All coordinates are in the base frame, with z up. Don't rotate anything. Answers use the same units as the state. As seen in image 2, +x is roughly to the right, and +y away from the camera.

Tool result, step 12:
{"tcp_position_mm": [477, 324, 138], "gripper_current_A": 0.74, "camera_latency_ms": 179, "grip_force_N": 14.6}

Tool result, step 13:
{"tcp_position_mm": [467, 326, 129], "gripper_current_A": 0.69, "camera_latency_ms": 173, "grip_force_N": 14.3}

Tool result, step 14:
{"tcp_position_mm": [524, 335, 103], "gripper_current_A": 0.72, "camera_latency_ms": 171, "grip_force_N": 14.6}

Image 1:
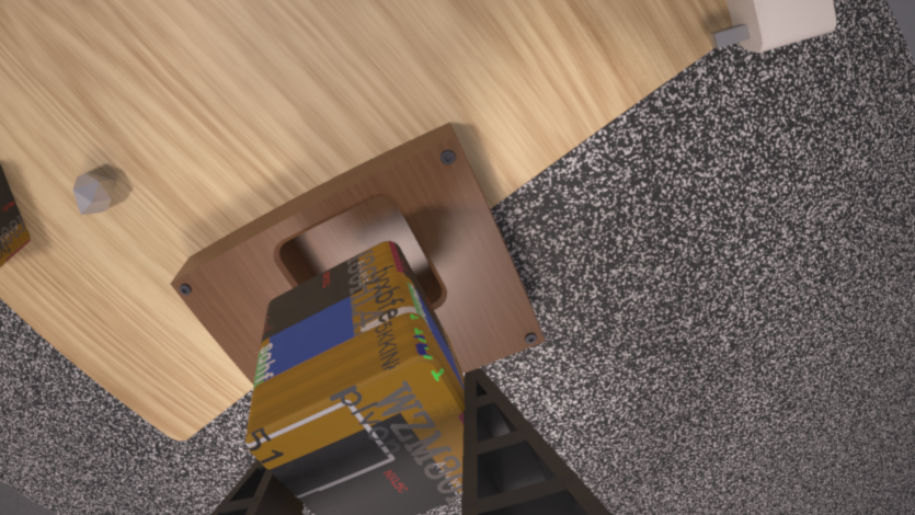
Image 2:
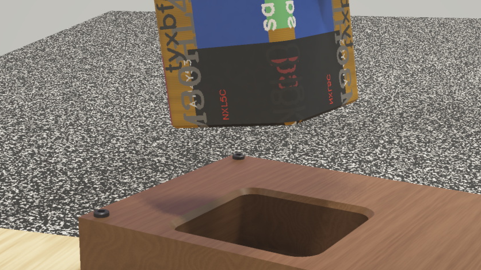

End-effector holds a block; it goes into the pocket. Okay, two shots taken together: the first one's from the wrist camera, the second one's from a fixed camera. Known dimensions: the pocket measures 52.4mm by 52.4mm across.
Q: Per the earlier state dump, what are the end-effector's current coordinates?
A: [524, 335, 103]
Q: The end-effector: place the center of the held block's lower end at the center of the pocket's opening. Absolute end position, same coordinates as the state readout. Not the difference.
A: [527, 333, 67]
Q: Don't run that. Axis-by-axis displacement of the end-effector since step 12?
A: [47, 11, -35]
